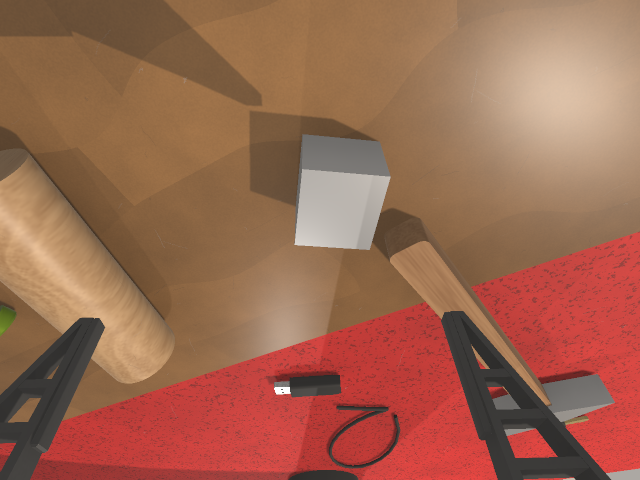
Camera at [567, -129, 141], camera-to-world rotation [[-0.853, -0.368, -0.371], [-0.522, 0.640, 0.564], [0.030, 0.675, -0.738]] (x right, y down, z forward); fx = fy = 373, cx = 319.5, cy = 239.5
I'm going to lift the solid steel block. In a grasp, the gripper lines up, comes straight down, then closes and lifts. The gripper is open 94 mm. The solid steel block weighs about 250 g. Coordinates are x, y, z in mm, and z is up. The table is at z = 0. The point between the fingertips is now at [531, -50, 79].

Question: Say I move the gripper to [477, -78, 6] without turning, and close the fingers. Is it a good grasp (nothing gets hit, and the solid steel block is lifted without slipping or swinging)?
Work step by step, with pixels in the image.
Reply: Open fingertips: [316, 182] and [530, 180]
Their height above the table: 6 mm
Way in: a finger hits the solid steel block at [317, 215].
Answer: No.

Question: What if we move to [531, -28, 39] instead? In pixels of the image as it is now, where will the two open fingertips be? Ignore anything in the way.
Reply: [133, 265] and [374, 261]
